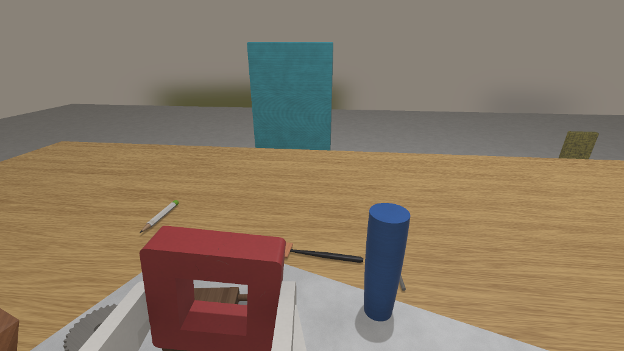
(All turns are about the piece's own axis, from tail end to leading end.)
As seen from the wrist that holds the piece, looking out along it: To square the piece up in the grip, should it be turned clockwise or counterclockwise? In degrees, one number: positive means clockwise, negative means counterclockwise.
-6
